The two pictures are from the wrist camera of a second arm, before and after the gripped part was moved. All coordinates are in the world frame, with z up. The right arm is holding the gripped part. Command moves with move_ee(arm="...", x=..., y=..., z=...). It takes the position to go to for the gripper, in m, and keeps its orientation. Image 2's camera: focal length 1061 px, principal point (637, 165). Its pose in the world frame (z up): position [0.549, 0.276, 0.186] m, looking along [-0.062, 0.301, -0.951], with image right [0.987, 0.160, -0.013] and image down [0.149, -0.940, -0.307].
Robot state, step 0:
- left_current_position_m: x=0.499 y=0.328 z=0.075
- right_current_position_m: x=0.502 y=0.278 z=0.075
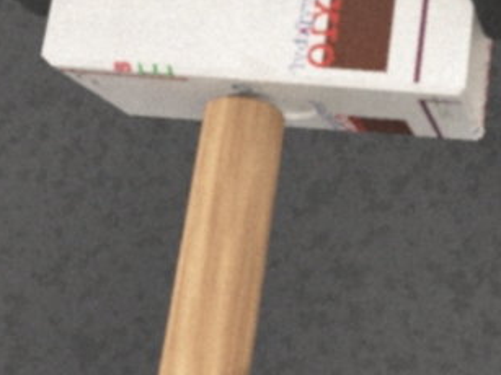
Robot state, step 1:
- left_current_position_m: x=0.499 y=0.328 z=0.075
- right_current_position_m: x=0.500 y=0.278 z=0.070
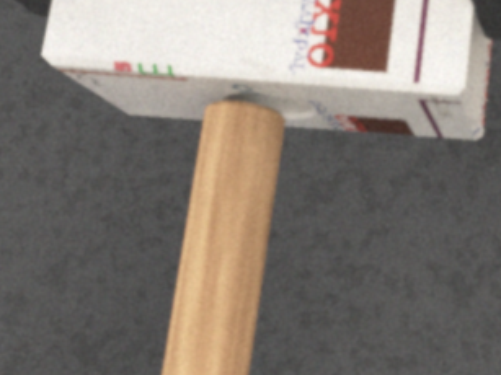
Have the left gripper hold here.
move_ee(arm="left", x=0.499, y=0.328, z=0.075)
